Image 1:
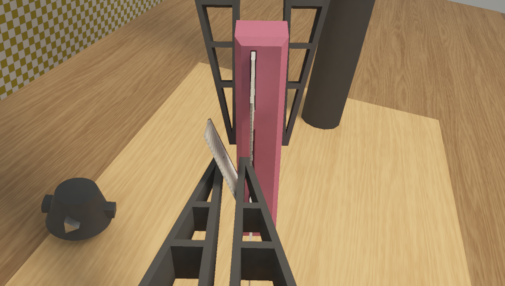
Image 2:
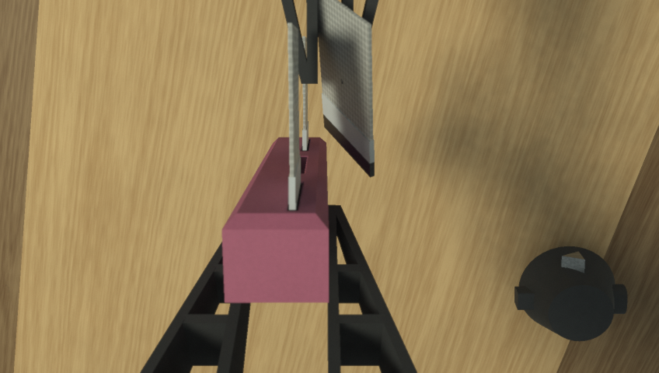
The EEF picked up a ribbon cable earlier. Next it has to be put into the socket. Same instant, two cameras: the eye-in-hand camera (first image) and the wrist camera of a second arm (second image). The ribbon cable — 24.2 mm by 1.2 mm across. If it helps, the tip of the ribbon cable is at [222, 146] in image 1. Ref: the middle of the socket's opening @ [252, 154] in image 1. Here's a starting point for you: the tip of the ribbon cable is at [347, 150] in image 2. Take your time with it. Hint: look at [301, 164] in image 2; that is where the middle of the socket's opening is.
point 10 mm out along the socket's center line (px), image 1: [251, 170]
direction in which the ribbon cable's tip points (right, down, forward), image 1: [-0.05, -0.21, 0.98]
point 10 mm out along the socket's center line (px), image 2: [301, 125]
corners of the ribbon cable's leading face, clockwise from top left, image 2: [324, 127], [328, 125], [374, 175], [370, 177]
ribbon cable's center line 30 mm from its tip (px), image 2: [342, 34]
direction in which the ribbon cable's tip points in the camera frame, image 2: [0.07, 0.76, 0.64]
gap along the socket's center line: 5 mm
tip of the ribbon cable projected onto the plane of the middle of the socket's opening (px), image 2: [347, 169]
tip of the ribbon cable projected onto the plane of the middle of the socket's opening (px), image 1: [223, 138]
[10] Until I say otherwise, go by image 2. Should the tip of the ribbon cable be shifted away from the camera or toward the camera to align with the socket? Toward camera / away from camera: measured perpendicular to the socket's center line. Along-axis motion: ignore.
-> away
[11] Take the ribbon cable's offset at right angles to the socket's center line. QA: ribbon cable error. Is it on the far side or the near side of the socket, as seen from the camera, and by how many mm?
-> Near side, 8 mm
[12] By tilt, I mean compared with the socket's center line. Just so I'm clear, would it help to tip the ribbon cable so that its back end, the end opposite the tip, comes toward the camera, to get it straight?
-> No
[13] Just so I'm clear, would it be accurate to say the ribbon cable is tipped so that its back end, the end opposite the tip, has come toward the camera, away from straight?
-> Yes
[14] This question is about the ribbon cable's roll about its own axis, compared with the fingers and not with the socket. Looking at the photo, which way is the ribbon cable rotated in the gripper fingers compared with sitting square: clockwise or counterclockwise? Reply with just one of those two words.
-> counterclockwise
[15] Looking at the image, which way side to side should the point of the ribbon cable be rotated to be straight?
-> Left
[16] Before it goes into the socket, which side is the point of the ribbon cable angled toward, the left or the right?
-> It's angled toward the right.
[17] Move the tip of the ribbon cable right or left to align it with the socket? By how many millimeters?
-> left, 12 mm
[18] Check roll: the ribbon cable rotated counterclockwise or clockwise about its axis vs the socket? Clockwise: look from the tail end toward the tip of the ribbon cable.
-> counterclockwise
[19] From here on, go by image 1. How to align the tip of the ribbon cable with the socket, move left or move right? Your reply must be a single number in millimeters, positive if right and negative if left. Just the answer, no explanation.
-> 12
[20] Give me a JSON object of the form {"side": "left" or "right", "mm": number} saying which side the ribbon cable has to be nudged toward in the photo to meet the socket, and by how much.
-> {"side": "right", "mm": 12}
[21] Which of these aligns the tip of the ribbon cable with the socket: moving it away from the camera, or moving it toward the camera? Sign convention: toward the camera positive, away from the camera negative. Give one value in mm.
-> -7
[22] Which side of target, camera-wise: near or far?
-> Near.
